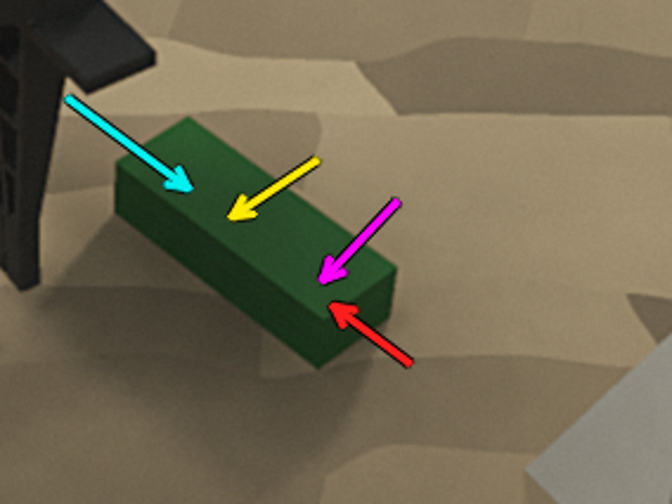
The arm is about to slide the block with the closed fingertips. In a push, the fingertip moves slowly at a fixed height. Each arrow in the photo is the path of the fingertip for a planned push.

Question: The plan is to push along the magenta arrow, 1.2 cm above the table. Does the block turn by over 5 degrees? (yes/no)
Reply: yes
